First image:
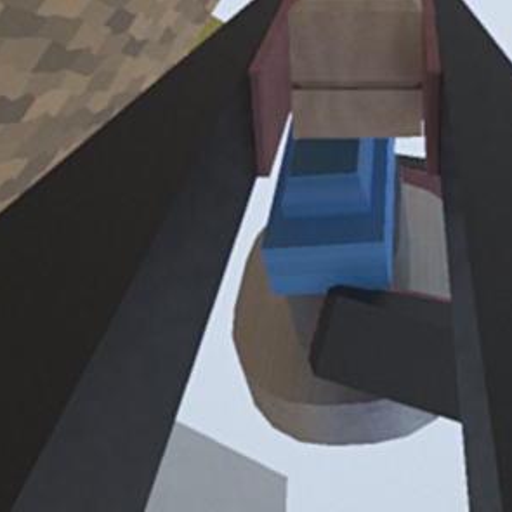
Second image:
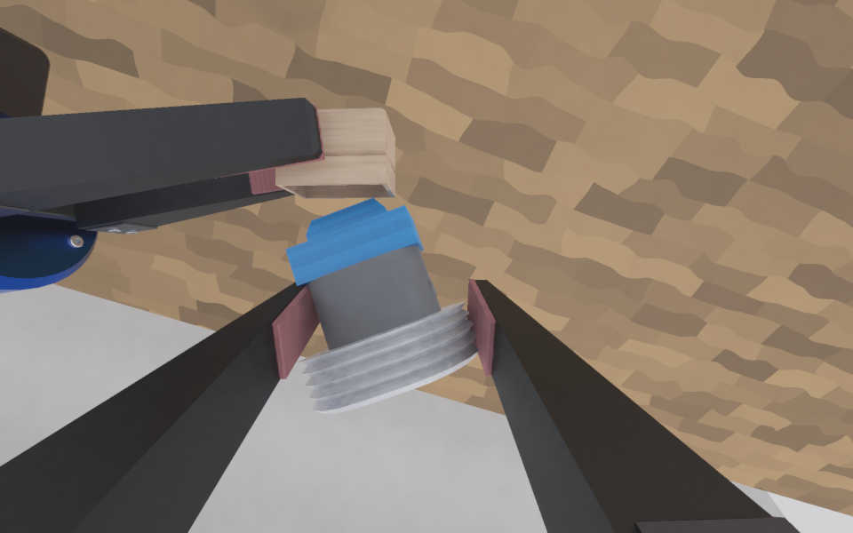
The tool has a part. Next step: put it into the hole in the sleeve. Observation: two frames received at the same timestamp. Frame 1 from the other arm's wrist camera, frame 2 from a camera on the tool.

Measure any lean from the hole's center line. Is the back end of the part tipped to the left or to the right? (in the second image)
right

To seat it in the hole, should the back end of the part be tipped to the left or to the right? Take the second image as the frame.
left

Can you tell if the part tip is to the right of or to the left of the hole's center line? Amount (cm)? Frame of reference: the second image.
0.2 cm right

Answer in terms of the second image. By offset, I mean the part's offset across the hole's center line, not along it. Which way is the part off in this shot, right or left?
It's off to the right.

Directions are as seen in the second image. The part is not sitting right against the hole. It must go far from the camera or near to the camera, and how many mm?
Near to the camera, by 7 mm.

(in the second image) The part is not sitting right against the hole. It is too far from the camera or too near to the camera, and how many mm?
Too far from the camera, by 7 mm.

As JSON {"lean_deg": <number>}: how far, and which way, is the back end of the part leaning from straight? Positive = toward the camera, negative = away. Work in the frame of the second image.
{"lean_deg": 10}

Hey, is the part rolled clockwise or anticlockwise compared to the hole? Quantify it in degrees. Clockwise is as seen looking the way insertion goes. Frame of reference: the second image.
1 degree anticlockwise

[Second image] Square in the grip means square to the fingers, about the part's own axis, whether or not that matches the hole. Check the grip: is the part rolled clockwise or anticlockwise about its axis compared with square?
Anticlockwise

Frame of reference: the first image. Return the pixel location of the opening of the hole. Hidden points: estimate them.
(363, 103)

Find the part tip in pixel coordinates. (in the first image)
(328, 132)

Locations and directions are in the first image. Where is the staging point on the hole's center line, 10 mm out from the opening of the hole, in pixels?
(363, 150)

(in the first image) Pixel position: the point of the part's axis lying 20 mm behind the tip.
(341, 203)

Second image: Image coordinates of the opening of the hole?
(340, 191)

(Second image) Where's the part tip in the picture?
(347, 213)

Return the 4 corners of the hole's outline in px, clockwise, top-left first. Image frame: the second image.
(281, 185), (382, 184), (391, 196), (305, 198)

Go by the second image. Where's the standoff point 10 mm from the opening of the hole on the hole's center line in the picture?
(340, 221)

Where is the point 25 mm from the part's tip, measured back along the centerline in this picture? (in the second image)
(369, 278)

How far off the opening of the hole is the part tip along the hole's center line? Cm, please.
0.6 cm

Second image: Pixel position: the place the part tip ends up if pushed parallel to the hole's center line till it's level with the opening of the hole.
(347, 196)

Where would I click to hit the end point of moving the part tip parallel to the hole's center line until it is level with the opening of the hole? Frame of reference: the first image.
(328, 102)
